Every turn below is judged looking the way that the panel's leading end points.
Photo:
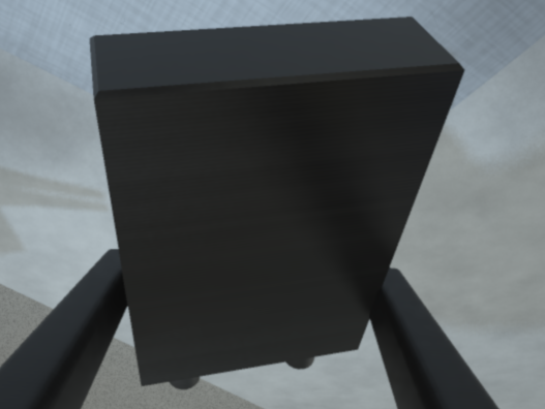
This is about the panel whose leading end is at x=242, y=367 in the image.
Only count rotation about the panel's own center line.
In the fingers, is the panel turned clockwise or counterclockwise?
Counterclockwise
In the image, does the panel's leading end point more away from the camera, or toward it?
Away
